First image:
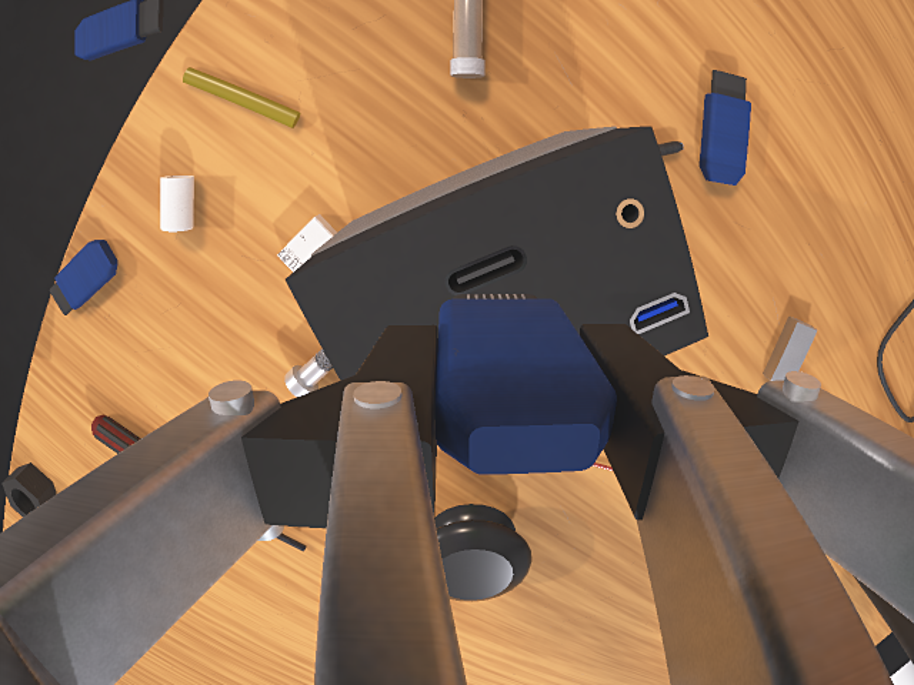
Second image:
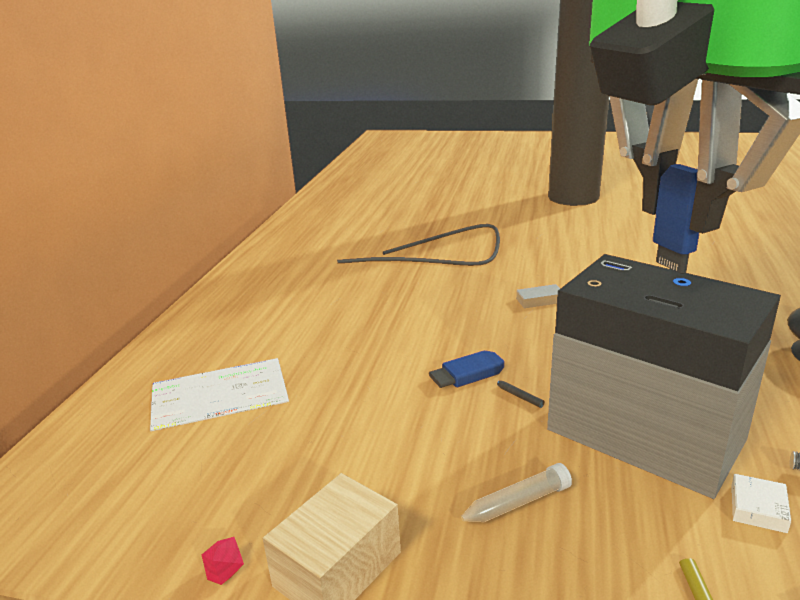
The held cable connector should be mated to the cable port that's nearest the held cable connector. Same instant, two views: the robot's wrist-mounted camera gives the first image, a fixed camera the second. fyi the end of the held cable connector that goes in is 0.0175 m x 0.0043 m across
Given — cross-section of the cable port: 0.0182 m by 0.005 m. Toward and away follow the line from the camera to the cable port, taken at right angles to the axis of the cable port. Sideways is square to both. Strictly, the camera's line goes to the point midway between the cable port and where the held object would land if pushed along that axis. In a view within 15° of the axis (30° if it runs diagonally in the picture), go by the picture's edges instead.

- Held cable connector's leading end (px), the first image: (494, 304)
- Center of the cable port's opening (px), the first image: (485, 271)
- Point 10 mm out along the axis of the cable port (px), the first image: (489, 282)
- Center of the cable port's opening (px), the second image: (663, 301)
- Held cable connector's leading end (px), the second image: (670, 266)
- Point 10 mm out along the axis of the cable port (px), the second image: (666, 283)
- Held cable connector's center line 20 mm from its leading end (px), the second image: (676, 228)
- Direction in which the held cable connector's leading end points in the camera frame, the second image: [0.05, 0.89, 0.46]
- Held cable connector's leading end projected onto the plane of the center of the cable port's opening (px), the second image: (665, 300)
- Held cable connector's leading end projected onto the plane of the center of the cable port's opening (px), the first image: (487, 279)
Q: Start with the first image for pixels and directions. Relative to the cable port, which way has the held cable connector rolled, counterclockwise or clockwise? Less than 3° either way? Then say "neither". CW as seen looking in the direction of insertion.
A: Clockwise
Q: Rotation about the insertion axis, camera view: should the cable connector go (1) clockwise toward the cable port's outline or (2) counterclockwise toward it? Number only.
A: 2
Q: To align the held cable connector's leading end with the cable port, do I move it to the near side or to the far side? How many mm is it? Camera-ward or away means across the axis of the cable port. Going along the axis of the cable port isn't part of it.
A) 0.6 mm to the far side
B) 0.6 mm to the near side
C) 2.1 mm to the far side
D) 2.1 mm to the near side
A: D
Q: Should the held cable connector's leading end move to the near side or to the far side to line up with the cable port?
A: Near side
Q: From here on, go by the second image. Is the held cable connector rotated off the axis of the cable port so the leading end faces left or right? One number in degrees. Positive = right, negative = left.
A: 0
